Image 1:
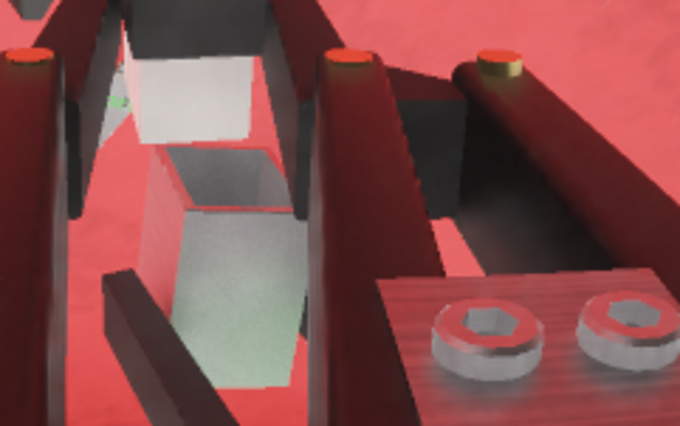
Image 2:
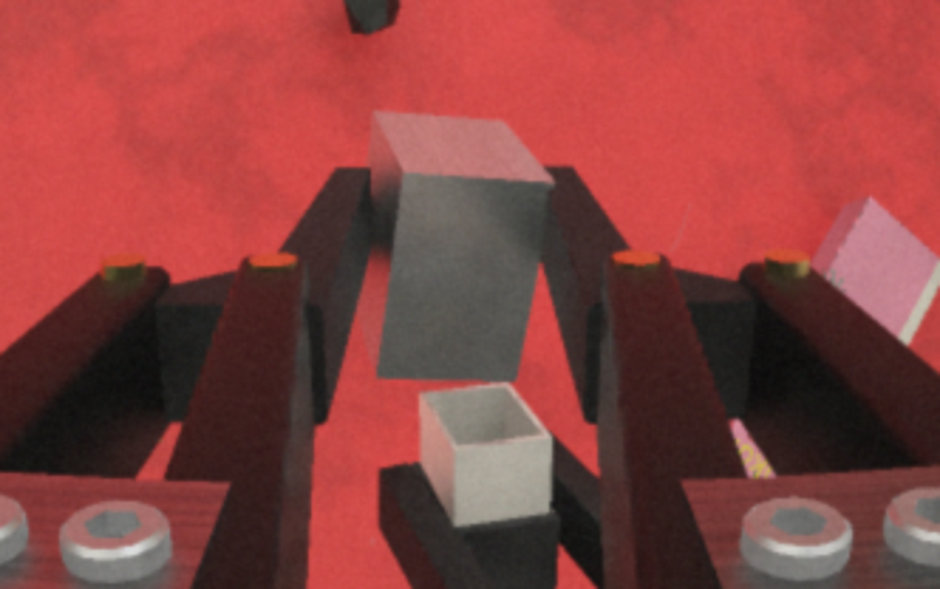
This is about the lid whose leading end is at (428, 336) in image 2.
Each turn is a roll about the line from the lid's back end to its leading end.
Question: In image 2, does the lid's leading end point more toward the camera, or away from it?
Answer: Away
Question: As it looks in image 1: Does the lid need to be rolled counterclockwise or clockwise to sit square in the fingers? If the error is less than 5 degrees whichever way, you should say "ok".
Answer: Counterclockwise
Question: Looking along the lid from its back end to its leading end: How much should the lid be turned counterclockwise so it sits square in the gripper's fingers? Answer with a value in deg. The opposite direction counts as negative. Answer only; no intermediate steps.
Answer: -12
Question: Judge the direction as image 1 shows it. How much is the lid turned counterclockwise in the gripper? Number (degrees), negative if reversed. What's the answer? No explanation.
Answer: -12
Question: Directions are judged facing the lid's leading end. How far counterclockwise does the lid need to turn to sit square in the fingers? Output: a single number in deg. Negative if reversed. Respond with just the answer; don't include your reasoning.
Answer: 12
